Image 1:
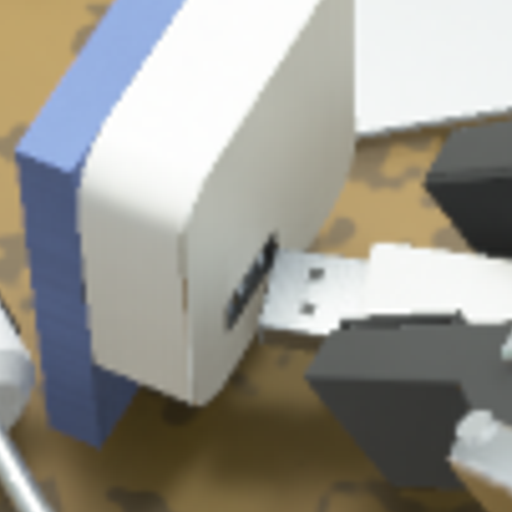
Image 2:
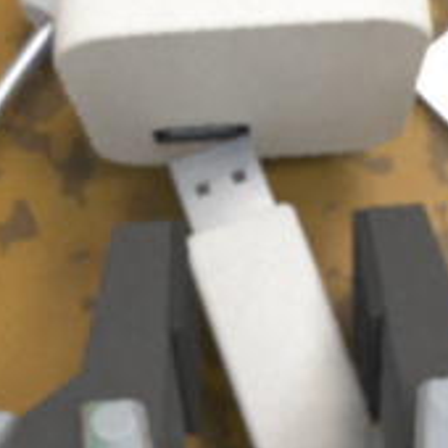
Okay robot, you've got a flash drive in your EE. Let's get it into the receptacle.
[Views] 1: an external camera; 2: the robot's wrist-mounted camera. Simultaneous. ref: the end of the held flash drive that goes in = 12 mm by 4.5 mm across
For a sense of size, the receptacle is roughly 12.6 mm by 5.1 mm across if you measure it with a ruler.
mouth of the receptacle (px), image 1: [251, 281]
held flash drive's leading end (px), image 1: [267, 296]
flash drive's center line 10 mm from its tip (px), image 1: [347, 307]
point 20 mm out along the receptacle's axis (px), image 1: [396, 339]
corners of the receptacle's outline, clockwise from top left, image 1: [274, 232], [275, 256], [228, 330], [227, 306]
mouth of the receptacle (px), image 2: [201, 134]
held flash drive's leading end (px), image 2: [208, 152]
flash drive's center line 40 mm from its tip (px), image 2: [307, 418]
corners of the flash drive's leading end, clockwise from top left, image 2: [167, 161], [247, 133], [249, 144], [170, 171]
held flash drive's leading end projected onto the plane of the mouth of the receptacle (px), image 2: [208, 141]
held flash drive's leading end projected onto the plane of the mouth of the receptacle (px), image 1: [255, 291]

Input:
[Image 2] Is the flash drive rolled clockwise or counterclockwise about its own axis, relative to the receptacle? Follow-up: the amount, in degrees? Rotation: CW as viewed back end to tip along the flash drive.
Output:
counterclockwise, 1°

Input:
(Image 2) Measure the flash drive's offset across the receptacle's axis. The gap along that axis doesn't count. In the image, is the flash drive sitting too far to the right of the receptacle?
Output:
Yes

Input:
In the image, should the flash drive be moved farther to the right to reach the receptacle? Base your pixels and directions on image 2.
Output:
No

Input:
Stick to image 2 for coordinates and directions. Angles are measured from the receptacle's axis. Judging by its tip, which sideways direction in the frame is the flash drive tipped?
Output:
Left

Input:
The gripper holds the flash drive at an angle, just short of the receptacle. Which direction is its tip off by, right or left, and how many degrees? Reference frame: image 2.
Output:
Left, 16 degrees

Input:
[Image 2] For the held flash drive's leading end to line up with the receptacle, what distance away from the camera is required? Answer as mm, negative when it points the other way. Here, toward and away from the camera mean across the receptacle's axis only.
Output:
-3.0

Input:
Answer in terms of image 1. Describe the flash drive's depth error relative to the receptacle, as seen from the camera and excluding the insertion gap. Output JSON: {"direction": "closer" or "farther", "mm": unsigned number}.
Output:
{"direction": "farther", "mm": 3.0}

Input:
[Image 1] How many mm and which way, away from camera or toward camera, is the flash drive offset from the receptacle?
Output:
3.0 mm away from the camera.
